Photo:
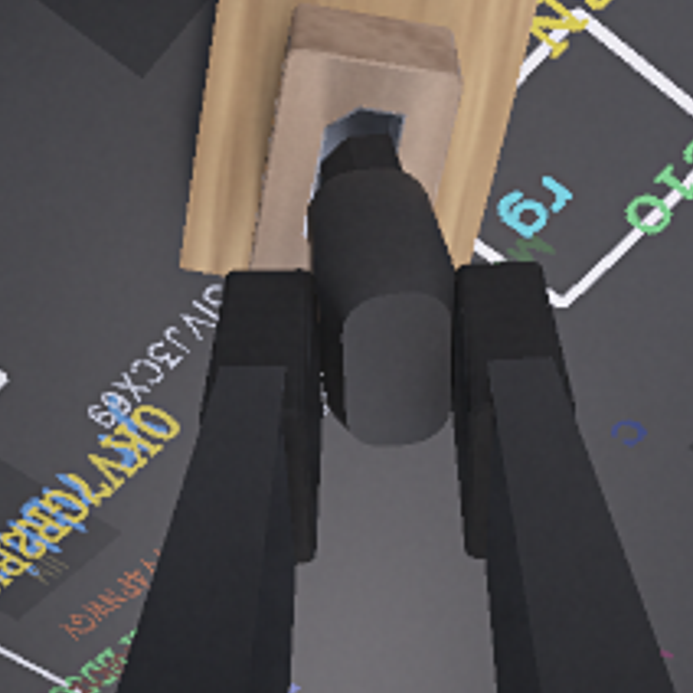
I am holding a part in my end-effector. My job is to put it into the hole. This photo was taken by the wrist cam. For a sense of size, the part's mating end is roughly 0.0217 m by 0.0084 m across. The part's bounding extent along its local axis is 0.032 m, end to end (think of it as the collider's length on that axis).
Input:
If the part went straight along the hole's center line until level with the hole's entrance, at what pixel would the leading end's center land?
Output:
(357, 192)
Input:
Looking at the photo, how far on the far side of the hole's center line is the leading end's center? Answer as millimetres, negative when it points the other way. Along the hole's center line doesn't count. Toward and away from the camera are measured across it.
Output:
+0.7
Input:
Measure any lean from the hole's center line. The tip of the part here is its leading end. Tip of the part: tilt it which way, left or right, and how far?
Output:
8° to the right
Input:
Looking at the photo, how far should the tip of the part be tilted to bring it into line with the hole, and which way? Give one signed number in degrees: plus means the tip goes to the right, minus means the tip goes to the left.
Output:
8°
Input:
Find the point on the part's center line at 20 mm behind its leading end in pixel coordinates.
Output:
(381, 307)
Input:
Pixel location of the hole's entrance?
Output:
(351, 187)
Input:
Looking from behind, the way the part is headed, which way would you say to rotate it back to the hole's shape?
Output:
Clockwise.
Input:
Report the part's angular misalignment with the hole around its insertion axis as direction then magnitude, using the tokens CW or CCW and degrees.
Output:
CCW 12
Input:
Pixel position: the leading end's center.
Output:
(357, 213)
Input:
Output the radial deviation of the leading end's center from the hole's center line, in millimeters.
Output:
1.0 mm
